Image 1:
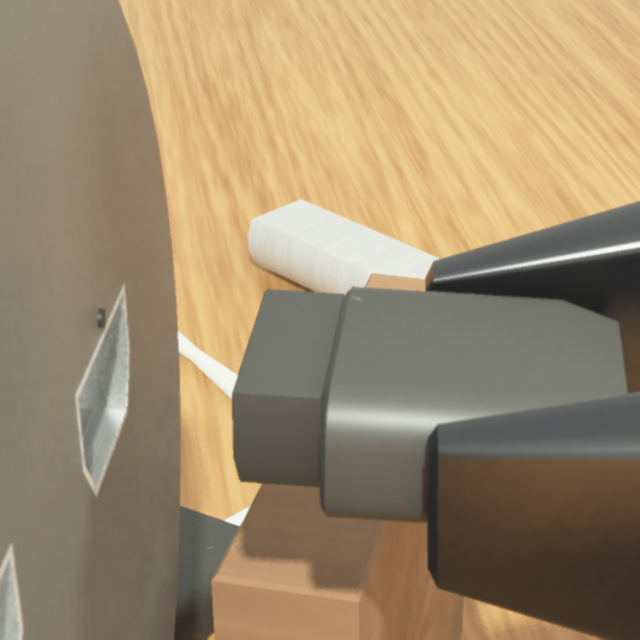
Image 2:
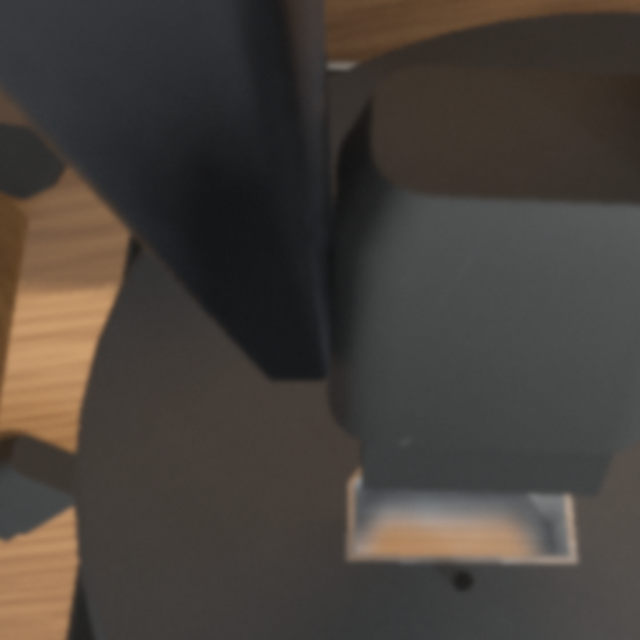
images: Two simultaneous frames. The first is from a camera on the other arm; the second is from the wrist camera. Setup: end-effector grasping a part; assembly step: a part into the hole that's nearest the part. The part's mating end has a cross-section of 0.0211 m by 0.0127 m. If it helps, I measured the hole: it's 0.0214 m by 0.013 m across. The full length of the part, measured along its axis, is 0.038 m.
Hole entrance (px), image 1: (106, 395)
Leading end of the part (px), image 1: (249, 390)
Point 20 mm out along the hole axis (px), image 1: (298, 401)
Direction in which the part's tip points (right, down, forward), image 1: [-1.00, -0.07, -0.01]
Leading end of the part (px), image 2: (476, 433)
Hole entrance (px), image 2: (460, 497)
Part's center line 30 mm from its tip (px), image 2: (523, 214)
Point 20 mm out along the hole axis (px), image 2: (476, 390)
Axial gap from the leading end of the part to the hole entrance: 15.0 mm
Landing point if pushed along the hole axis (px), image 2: (463, 509)
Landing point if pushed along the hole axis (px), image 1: (104, 386)
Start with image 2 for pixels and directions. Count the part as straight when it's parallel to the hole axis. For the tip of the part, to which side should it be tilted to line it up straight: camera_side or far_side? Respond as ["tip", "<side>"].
["tip", "far_side"]
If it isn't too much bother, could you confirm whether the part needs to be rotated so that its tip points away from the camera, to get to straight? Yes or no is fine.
Yes
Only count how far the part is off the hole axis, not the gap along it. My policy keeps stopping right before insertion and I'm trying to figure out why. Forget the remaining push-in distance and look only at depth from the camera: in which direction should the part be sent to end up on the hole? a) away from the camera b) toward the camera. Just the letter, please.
a
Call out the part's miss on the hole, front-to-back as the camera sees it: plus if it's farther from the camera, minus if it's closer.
-1.3 mm
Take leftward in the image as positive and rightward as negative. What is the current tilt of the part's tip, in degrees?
2°
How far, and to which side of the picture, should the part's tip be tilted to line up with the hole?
2° to the right
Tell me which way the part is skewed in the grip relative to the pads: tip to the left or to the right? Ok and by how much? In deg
Left, 4°
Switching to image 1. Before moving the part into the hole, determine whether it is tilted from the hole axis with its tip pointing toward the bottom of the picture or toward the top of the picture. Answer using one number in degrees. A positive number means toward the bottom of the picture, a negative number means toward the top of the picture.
-2
